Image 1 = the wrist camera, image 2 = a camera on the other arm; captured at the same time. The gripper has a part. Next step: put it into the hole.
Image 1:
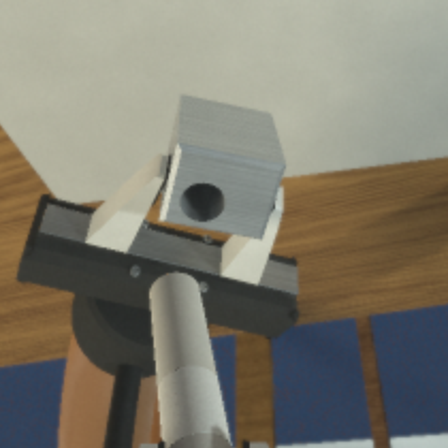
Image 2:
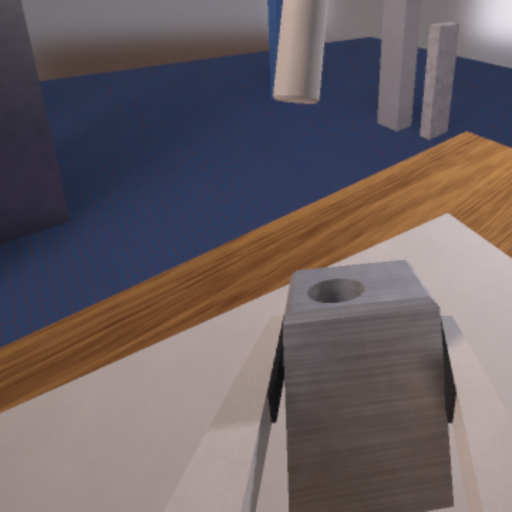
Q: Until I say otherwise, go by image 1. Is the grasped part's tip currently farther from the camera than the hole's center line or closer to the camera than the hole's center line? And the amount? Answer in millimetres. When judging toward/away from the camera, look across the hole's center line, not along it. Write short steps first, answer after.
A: Image 1: tip at (174, 290), hole at (202, 202)
Image 2: tip at (296, 101), hole at (336, 290)
Let g be the gap along the axis, d the offset away from image 1's camera, and s the offset to the right in image 1
s ≈ -8.9 mm
In image 1 it looks 25.3 mm out along the axis: 0.53 g + 0.85 d + 0.03 s = 25.3
In image 2 it looks 54.6 mm out along the axis: 0.93 g - 0.35 d + 0.08 s = 54.6
Solving: g = 57.3 mm, d = -5.7 mm
Answer: closer, 5.7 mm
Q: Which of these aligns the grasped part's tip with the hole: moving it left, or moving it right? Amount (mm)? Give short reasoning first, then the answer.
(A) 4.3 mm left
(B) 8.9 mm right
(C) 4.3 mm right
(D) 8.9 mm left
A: Tip at (174, 290), hole at (202, 202)
Gap along the axis ≈ 57.4 mm
Pushed straight in, it lands at (179, 190)
Its miss has a component of 23.2 px left
Scale that way ≈ 2.6 px/mm
Offset = 23.2 / 2.6 = 8.9 mm
Answer: B
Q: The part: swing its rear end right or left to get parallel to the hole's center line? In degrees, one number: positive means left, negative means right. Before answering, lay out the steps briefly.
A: Tip at (174, 290)
30 mm back along its center line: (186, 372)
If it were straight, that would be at (169, 372)
The difference has a component of 16.2 px right
At about 4.07 px/mm, that's 16.2 / 4.07 = 4.0 mm
Its rear end leans asin(4.0 / 30) = 8° that way, so its tip points left
Answer: +8
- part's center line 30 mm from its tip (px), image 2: (304, 10)
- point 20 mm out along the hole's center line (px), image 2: (332, 221)
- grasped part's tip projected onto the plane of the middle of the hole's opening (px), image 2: (303, 288)
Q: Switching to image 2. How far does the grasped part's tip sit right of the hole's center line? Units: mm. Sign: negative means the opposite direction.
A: -9.8
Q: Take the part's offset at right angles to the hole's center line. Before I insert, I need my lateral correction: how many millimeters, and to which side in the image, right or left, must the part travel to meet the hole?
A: 9.8 mm, right
